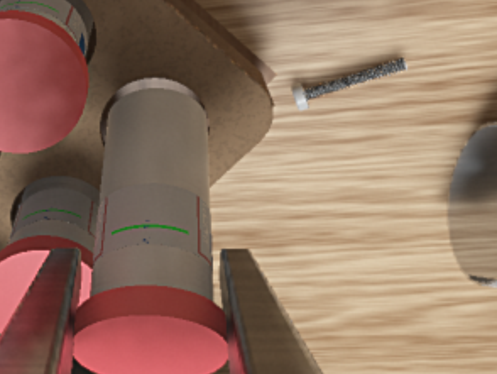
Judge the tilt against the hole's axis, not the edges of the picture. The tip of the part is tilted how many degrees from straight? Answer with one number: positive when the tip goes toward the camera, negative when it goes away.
+21°
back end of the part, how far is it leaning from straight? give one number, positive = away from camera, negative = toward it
+21°
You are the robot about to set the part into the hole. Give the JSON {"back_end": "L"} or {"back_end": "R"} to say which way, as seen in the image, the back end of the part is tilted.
{"back_end": "L"}
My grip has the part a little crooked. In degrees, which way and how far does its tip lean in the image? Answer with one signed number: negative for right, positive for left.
-2°
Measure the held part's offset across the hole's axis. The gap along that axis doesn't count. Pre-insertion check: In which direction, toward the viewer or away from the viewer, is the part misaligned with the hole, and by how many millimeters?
Toward the viewer, 6 mm
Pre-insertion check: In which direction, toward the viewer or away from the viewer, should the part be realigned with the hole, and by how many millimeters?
Away from the viewer, 6 mm
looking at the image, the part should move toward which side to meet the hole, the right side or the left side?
the left side
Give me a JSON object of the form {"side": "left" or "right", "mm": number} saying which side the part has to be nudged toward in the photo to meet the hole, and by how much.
{"side": "left", "mm": 1}
